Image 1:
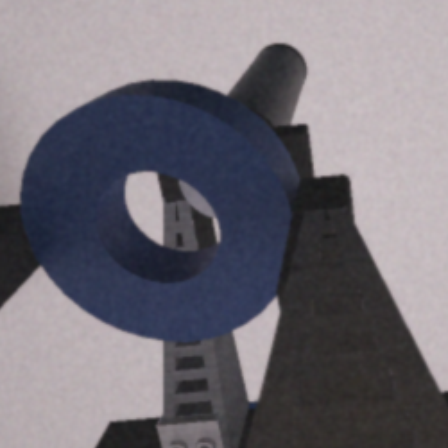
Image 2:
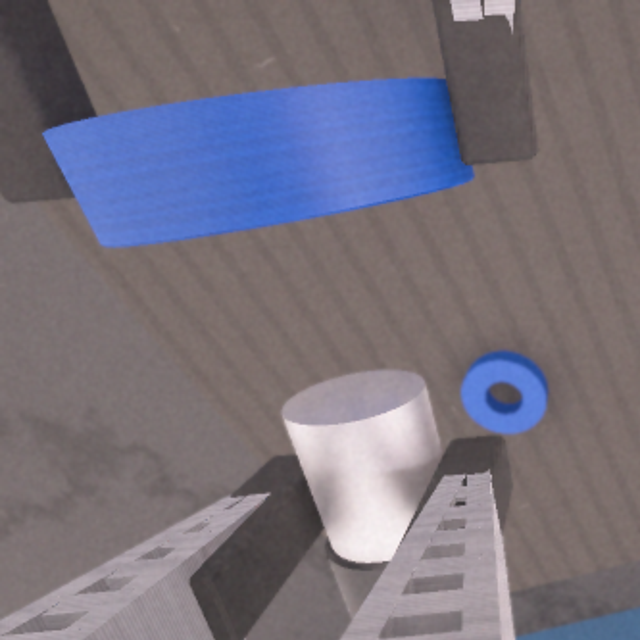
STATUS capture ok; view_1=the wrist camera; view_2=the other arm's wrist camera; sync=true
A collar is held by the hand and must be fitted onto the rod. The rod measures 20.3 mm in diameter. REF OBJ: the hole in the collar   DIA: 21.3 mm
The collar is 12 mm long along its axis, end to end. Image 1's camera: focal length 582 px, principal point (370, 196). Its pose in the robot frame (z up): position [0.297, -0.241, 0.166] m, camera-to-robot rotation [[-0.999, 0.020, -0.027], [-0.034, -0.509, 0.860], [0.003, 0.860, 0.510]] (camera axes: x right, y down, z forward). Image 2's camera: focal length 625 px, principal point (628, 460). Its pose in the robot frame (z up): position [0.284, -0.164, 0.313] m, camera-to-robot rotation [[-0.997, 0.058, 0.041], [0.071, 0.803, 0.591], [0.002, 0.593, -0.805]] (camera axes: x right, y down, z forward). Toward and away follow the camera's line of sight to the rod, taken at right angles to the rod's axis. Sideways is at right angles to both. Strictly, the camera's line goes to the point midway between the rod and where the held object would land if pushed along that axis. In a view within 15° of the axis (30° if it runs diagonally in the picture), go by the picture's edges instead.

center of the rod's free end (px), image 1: (222, 180)
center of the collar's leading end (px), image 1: (181, 201)
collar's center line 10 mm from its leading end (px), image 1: (162, 225)
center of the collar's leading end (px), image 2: (304, 207)
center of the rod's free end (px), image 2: (355, 395)
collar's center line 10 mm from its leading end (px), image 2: (274, 125)
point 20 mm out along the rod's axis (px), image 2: (312, 257)
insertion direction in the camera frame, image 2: [0.07, 0.87, 0.49]
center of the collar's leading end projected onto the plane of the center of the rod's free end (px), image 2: (357, 380)
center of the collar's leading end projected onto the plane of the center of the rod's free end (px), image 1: (210, 156)

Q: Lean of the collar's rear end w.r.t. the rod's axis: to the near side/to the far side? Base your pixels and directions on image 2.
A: far side

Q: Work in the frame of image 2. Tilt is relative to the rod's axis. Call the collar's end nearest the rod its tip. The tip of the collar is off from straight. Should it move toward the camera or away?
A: away

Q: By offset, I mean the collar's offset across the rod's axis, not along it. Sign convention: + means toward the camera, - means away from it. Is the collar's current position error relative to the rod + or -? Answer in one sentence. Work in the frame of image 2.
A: The error is -.

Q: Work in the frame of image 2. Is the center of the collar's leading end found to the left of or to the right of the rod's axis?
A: right

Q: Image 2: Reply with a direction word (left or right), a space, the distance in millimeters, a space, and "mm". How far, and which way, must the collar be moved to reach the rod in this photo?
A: left 0.9 mm

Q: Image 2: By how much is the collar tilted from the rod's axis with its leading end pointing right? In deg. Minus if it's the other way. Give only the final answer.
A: 3.3

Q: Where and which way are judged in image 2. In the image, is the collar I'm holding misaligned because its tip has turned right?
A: Yes
